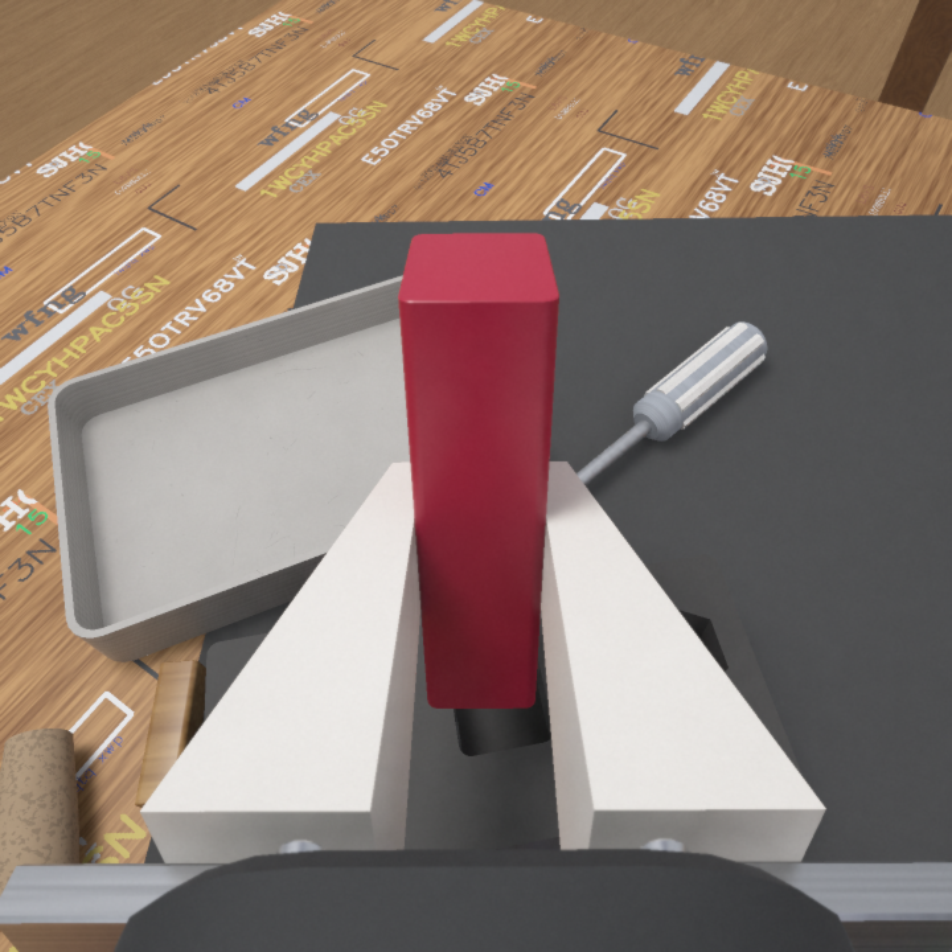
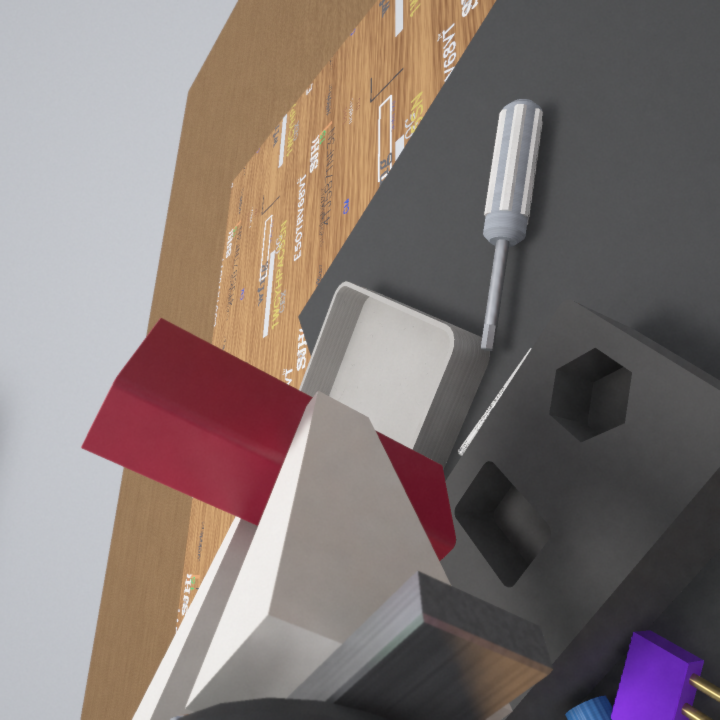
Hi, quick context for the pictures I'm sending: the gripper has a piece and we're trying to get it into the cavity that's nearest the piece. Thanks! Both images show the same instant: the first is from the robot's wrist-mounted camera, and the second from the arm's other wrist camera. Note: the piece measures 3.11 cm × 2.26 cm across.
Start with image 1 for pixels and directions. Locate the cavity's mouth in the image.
(496, 684)
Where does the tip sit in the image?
(481, 651)
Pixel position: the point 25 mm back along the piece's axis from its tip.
(480, 567)
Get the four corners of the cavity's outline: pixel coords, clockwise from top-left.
(441, 634), (528, 618), (556, 740), (460, 758)
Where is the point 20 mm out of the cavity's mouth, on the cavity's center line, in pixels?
(493, 658)
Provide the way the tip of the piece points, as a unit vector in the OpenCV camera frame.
[0.01, 0.82, 0.57]
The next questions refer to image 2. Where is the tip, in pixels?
(424, 524)
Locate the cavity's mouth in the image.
(498, 521)
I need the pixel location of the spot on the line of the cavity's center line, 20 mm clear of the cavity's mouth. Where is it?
(451, 516)
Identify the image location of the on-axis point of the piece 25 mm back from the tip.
(348, 487)
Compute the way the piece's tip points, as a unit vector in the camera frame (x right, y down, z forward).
[0.84, 0.47, 0.26]
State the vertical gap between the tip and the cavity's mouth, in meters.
0.0292
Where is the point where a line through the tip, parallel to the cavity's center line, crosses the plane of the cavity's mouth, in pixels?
(495, 530)
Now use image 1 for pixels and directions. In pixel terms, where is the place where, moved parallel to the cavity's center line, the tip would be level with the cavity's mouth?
(486, 690)
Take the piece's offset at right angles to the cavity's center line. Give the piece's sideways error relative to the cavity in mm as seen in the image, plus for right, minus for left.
-2.7 mm
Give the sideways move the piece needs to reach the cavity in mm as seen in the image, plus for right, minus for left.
+2.7 mm
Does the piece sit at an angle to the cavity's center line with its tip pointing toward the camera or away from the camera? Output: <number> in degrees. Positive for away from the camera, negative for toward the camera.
-21
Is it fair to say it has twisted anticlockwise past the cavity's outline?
No
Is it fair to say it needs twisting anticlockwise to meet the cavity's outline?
Yes
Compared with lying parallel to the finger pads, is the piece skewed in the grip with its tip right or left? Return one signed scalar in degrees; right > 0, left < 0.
0
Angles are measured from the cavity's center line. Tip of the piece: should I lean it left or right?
Right.
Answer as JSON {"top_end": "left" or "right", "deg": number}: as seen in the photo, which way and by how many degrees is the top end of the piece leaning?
{"top_end": "right", "deg": 5}
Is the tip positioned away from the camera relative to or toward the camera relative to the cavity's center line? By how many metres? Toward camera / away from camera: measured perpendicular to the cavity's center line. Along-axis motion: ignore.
0.0012 m toward
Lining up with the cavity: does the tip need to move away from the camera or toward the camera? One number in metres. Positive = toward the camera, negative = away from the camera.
-0.0012
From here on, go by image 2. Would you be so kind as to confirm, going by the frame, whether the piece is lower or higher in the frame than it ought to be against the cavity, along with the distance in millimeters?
Lower, 2.8 mm
